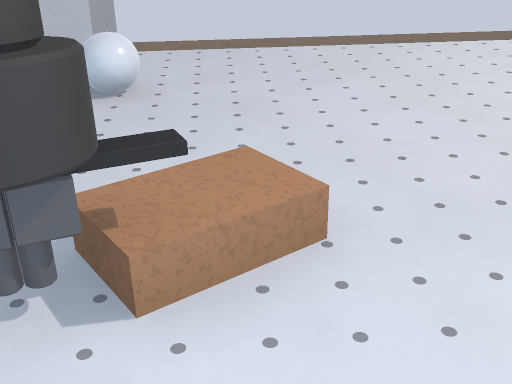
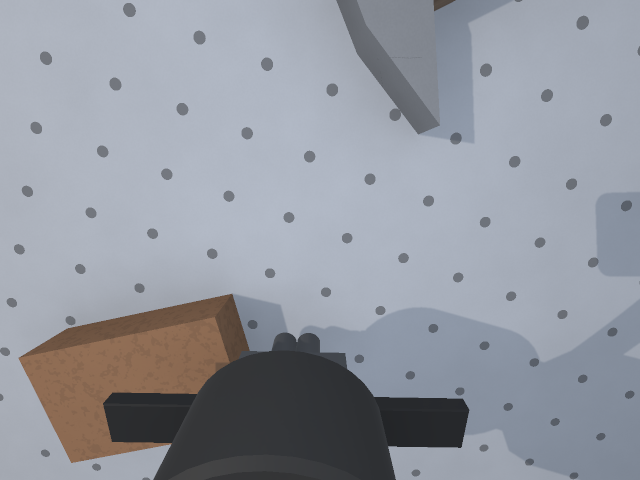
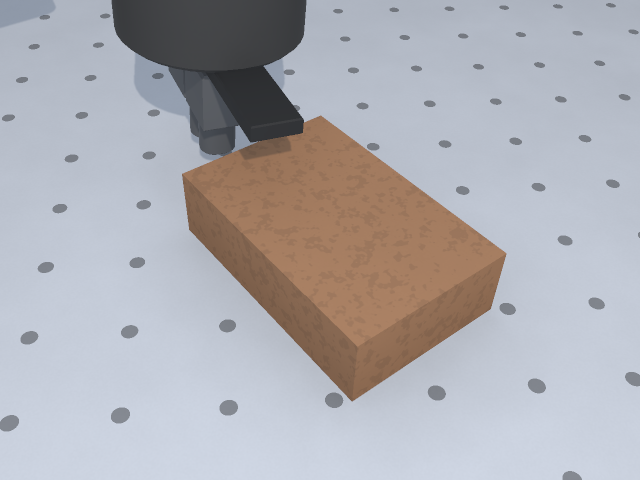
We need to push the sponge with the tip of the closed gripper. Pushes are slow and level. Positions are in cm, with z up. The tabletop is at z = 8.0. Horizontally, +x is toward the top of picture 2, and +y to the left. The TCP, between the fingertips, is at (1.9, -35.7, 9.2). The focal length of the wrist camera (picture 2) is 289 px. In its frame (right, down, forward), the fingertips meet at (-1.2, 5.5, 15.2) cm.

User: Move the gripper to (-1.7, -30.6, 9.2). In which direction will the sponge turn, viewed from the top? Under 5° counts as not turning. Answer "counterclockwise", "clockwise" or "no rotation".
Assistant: clockwise
